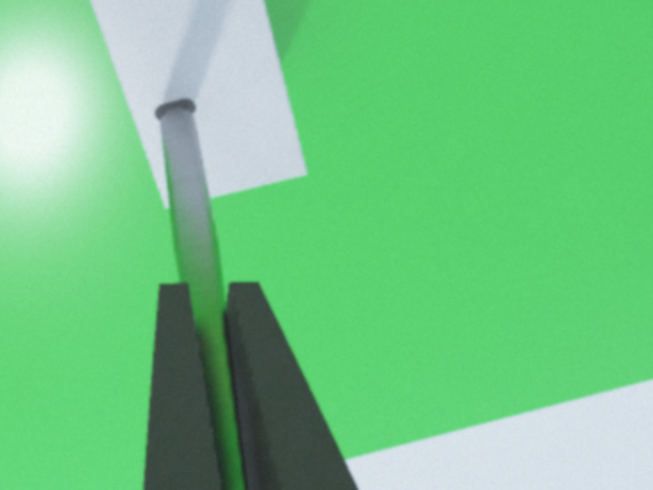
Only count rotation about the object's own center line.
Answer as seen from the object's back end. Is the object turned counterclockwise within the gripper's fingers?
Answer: Yes
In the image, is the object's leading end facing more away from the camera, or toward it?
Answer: Away
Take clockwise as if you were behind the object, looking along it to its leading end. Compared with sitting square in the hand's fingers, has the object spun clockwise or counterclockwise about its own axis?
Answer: Counterclockwise
